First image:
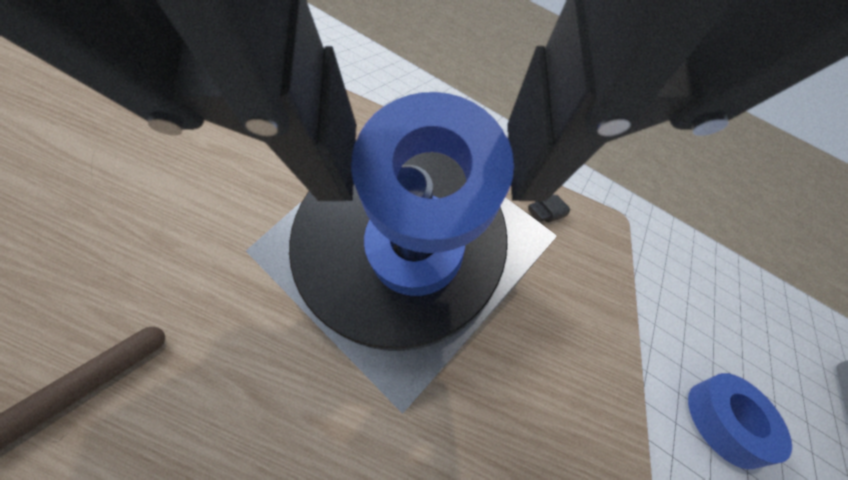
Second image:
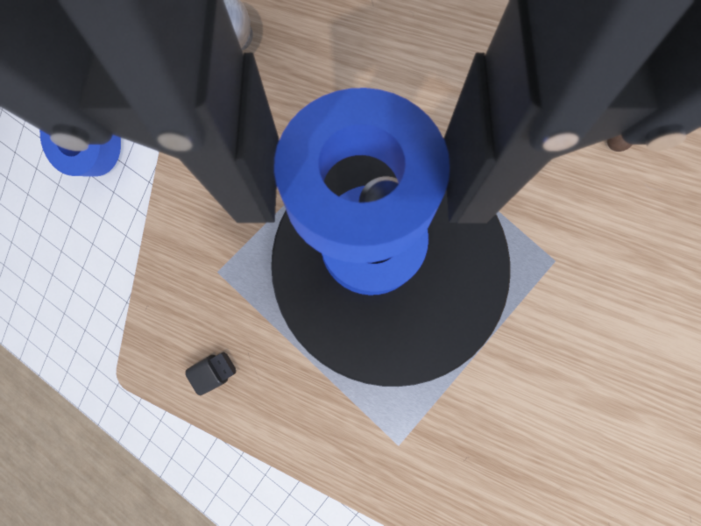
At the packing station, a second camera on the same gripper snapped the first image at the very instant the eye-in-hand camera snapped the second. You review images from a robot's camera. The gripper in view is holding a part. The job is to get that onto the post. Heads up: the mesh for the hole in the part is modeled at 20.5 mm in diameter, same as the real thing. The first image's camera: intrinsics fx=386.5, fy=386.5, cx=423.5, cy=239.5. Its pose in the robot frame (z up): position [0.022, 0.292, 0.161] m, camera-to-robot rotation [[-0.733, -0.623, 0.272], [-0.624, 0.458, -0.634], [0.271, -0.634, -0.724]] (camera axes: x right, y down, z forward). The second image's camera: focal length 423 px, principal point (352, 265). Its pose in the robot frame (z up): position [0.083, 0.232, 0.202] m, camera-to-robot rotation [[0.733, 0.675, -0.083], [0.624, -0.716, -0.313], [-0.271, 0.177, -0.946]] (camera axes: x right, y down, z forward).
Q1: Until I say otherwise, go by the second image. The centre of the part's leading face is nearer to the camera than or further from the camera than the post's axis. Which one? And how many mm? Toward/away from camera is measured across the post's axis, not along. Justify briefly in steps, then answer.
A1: The second image: leading end at (360, 189), post at (387, 201)
The first image: leading end at (431, 184), post at (406, 184)
Let g be the gap along the axis, d the offset away from the second image's camera, and s the offset to the right in the second image
s ≈ -7.9 mm
In the second image it looks 0.6 mm out along the axis: 0.32 g + 0.94 d + 0.1 s = 0.6
In the first image it looks -1.0 mm out along the axis: 0.5 g - 0.8 d + 0.34 s = -1.0
Solving: g = 3.7 mm, d = 0.2 mm
Final answer: 0.2 mm further
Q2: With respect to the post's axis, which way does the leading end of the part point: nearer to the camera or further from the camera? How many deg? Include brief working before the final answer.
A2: Leading end at (360, 189)
10 mm back along its center line: (361, 171)
If it were straight, that would be at (362, 175)
The difference has a component of 3.7 px further from the camera
At about 3.88 px/mm, that's 3.7 / 3.88 = 1.0 mm
Its rear end leans asin(1.0 / 10) = 6° that way, so its leading end points nearer to the camera
Final answer: 6 degrees nearer
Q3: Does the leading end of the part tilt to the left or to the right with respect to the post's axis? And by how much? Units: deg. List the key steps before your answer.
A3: Leading end at (360, 189)
10 mm back along its center line: (361, 171)
If it were straight, that would be at (362, 175)
The difference has a component of 2.4 px to the left
At about 4.08 px/mm, that's 2.4 / 4.08 = 0.6 mm
Its rear end leans asin(0.6 / 10) = 3° that way, so its leading end points to the right
Final answer: 3 degrees right
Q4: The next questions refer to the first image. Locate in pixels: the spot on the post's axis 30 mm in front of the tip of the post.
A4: (396, 118)
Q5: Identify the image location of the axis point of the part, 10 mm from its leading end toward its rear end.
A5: (432, 168)
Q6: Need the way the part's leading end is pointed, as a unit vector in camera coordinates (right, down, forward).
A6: [0.00, 0.26, 0.96]
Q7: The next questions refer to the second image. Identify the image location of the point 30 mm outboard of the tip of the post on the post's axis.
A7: (404, 156)
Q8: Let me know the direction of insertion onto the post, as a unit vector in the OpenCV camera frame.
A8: [-0.03, 0.16, 0.99]
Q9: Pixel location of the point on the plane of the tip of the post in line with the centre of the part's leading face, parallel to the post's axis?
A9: (360, 193)
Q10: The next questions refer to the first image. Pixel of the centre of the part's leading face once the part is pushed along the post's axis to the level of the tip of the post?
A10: (431, 190)
